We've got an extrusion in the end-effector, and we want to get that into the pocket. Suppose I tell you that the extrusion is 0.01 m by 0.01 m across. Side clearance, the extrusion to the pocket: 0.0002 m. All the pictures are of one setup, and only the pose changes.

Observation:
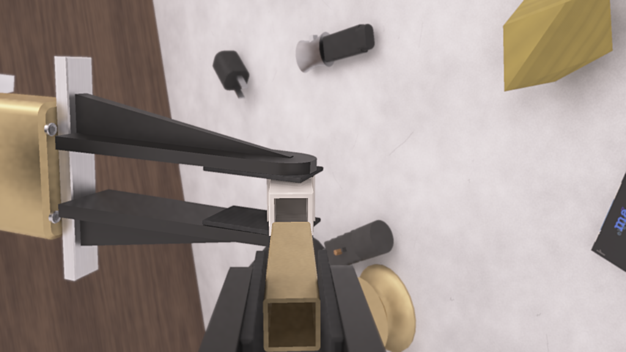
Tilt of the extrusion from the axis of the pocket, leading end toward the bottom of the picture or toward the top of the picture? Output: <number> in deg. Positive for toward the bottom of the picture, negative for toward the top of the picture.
0

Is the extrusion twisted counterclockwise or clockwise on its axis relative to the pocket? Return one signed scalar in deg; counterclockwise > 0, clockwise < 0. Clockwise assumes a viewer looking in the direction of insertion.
0

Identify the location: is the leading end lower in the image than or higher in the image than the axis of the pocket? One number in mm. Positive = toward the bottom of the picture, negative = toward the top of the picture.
0.0

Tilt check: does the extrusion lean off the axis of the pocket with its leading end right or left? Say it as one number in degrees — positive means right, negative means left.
0

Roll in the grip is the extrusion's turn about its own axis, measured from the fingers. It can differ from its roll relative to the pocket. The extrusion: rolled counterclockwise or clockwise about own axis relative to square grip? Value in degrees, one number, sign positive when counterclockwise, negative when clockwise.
0

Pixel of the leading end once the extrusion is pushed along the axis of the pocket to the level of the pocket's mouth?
x=291, y=214

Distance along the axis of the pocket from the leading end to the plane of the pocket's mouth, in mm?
Can't tell exactly when looking along the axis: probably 15 to 33 mm. A side view would help.

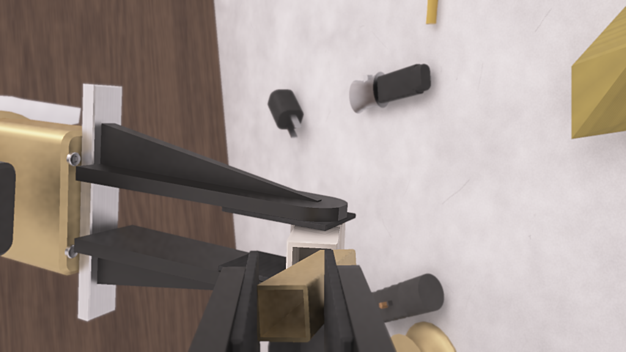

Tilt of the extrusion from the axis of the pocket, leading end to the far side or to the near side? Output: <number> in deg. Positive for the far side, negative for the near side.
4

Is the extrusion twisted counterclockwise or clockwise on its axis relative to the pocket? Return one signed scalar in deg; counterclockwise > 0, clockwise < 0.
6

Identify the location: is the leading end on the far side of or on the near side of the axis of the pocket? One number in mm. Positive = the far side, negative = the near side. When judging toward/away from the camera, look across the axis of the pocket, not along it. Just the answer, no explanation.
-2.1

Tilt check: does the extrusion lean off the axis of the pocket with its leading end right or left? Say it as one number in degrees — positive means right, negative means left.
11

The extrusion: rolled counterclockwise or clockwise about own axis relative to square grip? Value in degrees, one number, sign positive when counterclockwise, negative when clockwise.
3

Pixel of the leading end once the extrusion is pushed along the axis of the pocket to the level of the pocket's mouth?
x=338, y=264

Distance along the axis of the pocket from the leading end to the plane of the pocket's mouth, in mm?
3.7 mm

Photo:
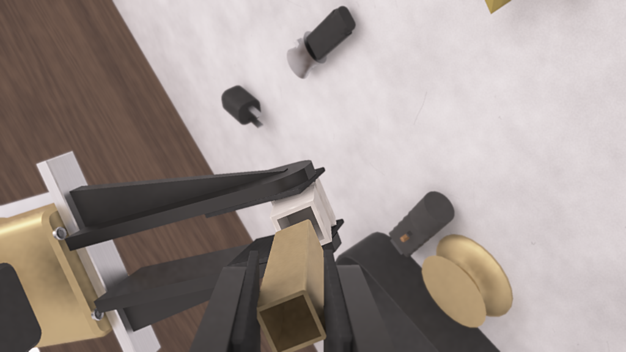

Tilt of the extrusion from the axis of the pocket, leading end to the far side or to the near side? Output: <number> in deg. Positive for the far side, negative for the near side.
0

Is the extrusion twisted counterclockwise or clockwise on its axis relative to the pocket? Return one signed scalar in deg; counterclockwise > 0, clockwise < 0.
0

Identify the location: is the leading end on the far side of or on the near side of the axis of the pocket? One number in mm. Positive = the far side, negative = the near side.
-0.1

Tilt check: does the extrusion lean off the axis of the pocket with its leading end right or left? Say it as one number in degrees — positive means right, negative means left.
0

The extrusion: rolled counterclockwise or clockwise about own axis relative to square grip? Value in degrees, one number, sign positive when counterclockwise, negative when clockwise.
23

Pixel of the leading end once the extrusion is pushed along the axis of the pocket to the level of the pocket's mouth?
x=300, y=229

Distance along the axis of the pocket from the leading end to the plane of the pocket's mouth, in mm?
13.3 mm

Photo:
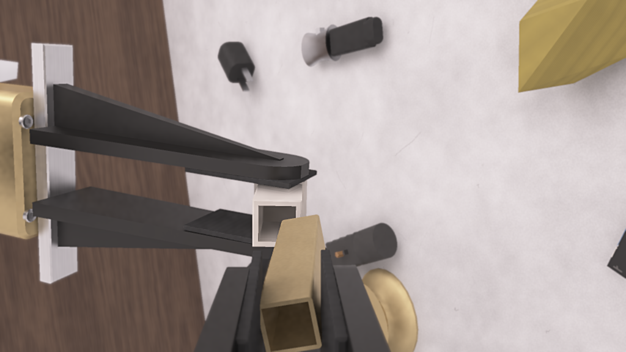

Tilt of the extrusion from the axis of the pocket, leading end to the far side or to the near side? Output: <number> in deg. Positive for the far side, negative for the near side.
-2

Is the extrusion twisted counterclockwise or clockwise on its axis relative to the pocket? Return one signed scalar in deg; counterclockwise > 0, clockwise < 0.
12

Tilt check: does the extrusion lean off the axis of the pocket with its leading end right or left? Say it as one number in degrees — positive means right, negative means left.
3

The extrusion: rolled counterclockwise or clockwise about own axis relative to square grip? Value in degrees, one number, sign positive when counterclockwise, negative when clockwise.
11

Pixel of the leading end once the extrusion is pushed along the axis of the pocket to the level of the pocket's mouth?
x=303, y=224

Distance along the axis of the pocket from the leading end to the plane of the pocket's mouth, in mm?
10.2 mm

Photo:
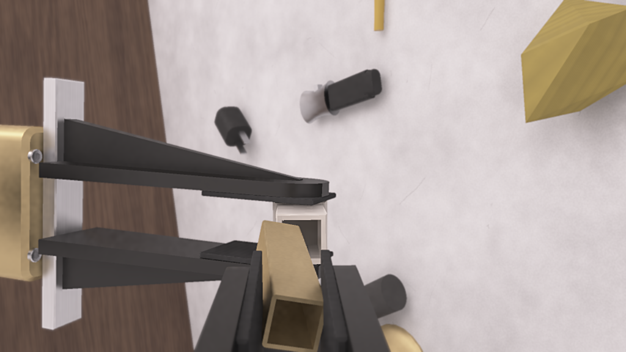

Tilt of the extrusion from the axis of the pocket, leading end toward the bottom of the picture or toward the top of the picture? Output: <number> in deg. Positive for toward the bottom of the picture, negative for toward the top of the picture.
-7

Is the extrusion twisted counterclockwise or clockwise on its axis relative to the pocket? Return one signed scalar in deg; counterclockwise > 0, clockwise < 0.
-12

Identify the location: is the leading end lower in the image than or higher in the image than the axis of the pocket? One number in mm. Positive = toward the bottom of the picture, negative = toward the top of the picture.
-0.2

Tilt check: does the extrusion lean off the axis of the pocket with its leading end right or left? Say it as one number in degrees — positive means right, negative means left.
-5

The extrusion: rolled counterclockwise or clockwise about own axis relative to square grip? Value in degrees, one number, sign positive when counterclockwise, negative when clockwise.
-12

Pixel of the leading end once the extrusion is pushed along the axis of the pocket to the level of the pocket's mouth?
x=277, y=239

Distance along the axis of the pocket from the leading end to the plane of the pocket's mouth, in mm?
Can't tell exactly when looking along the axis: probably 0 to 9 mm. A side view would help.

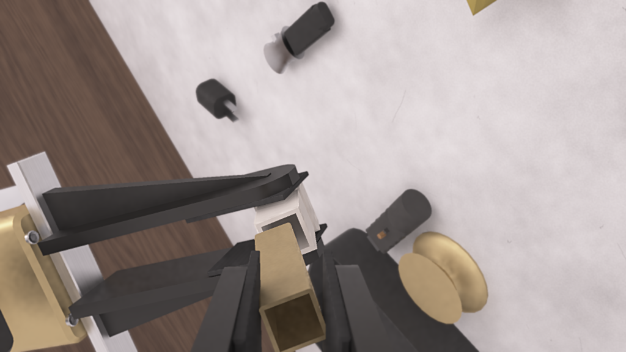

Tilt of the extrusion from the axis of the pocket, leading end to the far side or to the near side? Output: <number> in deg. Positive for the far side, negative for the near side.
2

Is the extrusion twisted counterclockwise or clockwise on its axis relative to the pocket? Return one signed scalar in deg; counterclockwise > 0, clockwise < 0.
-3

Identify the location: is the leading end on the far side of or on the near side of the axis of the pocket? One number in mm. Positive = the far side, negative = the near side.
-0.7

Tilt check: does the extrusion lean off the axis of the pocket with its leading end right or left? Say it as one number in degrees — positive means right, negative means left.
-4

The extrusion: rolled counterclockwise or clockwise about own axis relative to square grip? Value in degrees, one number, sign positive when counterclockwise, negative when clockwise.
19

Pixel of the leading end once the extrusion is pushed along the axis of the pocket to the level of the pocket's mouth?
x=279, y=234

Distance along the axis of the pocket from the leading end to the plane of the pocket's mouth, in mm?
10.4 mm
